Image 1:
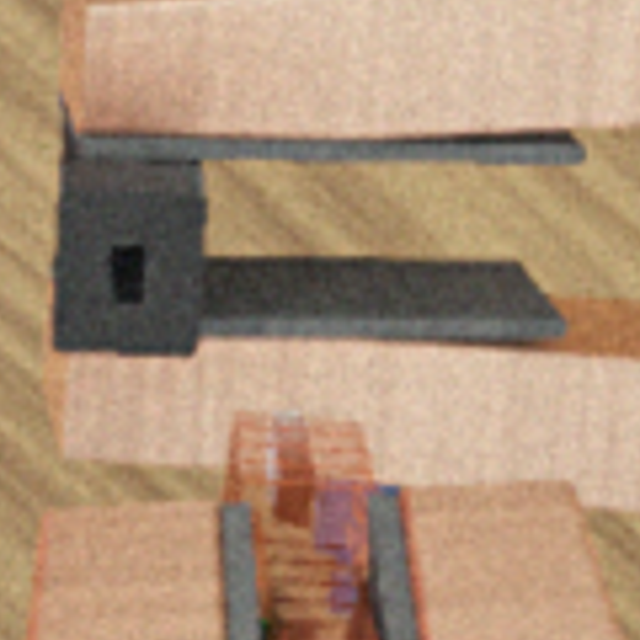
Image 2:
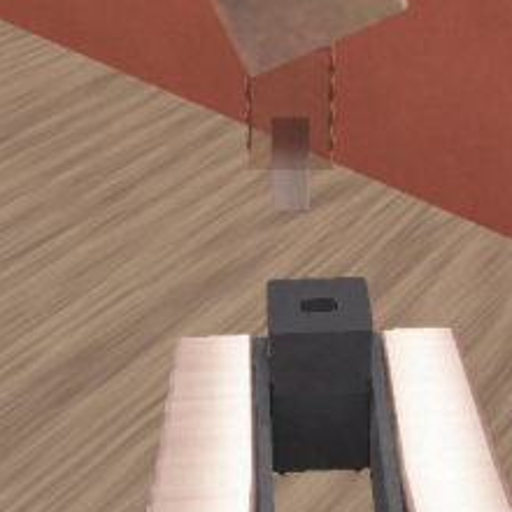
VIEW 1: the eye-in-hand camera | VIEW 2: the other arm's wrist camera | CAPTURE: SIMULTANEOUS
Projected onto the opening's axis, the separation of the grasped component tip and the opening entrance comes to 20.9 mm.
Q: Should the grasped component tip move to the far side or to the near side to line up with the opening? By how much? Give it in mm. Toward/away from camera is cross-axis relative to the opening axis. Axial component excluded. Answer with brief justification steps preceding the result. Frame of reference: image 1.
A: Image 1: tip at (284, 438), opening at (128, 274)
Image 2: tip at (290, 204), opening at (318, 304)
Let g be the gap along the axis, d the offset away from image 1's camera, and s the offset to the right in image 1
s ≈ 9.7 mm
In image 1 it looks 10.9 mm out along the axis: 0.33 g + 0.94 d - 0.07 s = 10.9
In image 2 it looks 10.4 mm out along the axis: 0.8 g - 0.12 d - 0.59 s = 10.4
Solving: g = 20.9 mm, d = 5.0 mm
So: 5.0 mm to the near side
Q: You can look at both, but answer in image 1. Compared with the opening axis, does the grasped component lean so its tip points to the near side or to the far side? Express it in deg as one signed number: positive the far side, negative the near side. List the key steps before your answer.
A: If it were straight, the grasped component would be seen about 23° from end-on
It's seen about 22° from end-on
Its tail end leans 23 - 22 = 1° to the near side, so its tip points to the far side
So: 1
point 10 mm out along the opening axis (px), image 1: (129, 322)
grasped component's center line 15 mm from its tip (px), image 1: (299, 532)
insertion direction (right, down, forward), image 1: [-0.08, -0.27, 0.96]
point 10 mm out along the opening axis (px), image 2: (318, 235)
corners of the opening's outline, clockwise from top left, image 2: (299, 298), (336, 296), (337, 310), (300, 311)
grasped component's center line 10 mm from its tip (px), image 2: (290, 120)
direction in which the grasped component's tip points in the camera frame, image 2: [0.00, 0.85, 0.52]
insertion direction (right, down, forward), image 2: [0.00, 0.85, 0.52]
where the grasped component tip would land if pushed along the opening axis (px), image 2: (292, 360)
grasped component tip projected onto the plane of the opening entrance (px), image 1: (268, 327)
